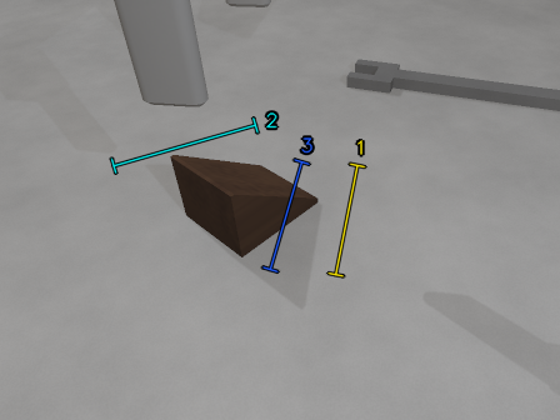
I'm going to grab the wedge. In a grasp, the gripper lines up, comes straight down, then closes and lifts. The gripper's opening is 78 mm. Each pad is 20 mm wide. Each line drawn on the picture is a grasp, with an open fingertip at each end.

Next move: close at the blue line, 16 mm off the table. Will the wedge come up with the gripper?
No.
